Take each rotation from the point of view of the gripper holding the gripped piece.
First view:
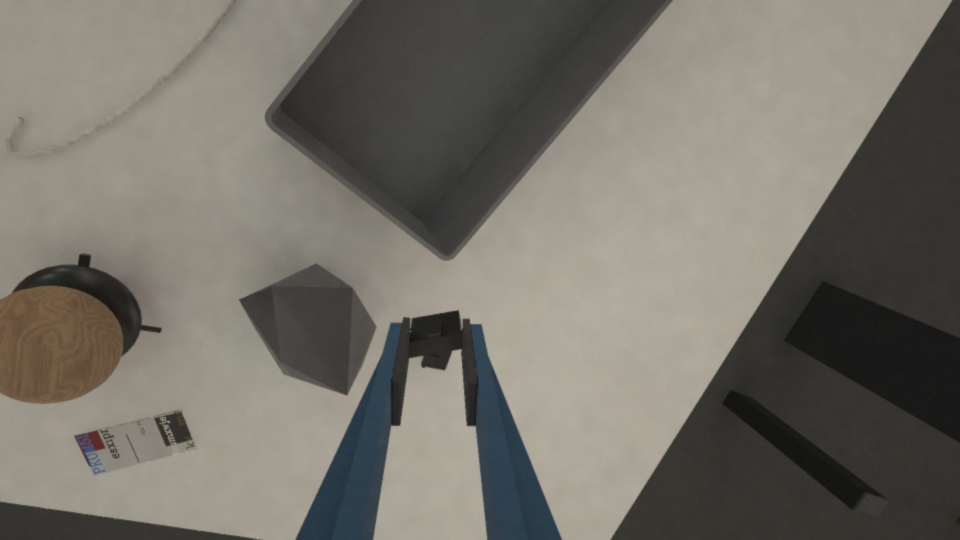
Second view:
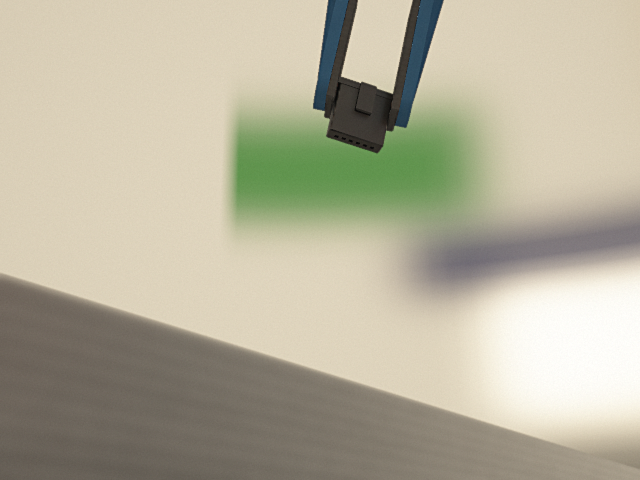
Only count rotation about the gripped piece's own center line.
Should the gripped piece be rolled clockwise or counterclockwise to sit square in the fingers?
clockwise
